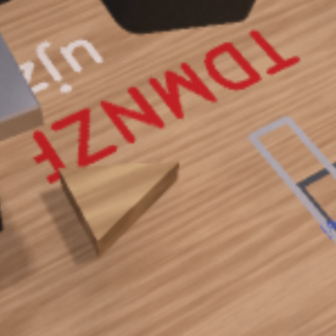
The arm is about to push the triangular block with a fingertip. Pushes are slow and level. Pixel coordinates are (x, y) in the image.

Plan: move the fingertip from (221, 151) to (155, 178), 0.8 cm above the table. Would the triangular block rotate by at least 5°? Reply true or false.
false

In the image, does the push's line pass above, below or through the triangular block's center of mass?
Through it

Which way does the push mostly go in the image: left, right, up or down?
left
